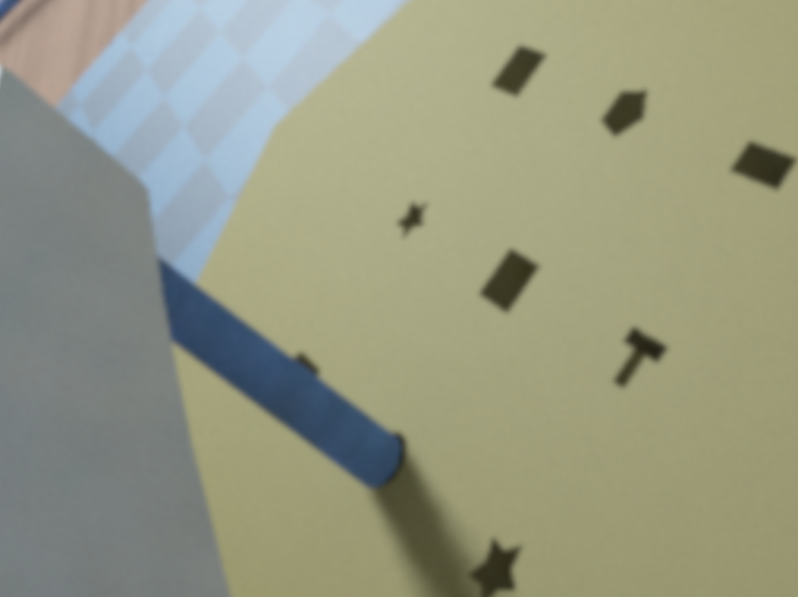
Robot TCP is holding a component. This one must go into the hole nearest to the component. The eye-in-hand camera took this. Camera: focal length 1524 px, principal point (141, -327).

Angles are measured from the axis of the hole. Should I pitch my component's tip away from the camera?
Yes.

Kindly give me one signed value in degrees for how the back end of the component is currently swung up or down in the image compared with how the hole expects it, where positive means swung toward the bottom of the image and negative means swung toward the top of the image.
+2°

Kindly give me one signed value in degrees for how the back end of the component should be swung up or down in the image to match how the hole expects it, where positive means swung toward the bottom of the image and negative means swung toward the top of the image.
-2°
